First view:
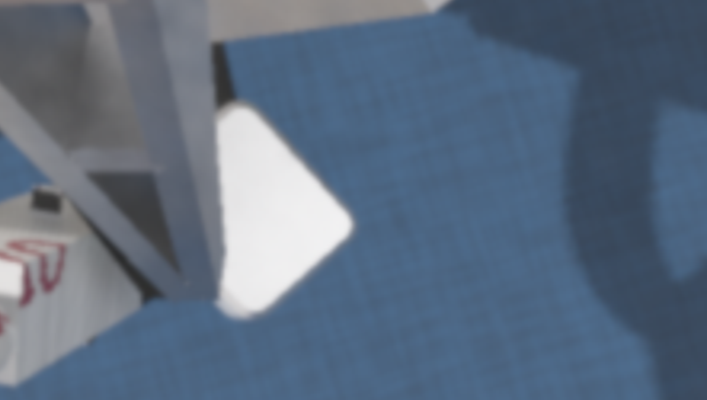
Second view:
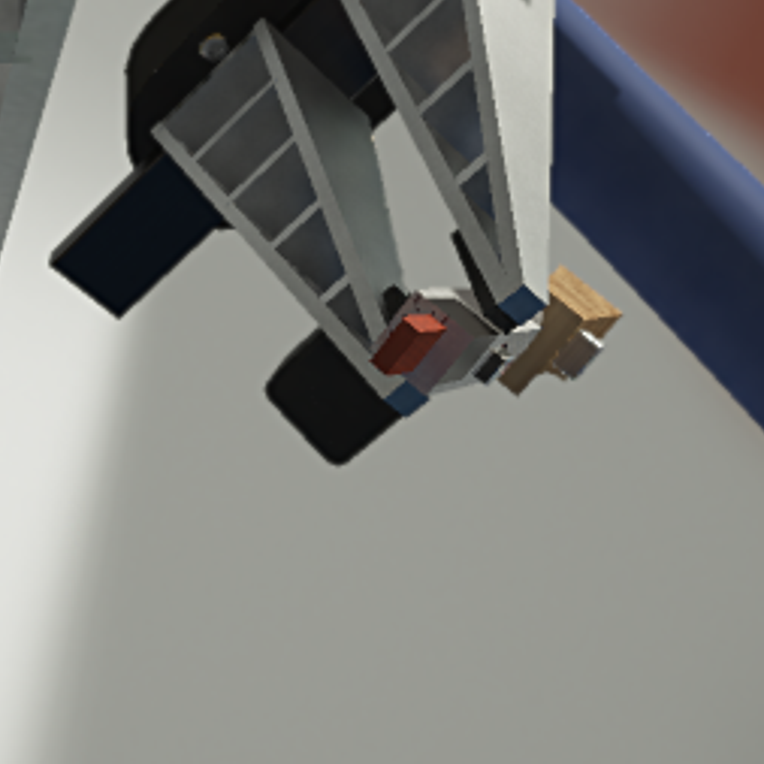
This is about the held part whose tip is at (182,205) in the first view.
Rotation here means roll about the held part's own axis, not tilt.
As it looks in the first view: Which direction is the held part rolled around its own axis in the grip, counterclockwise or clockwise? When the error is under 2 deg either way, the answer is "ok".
clockwise
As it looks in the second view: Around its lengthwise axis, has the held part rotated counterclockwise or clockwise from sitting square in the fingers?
counterclockwise
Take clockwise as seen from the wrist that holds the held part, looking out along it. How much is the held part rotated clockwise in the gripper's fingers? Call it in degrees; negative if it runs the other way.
11
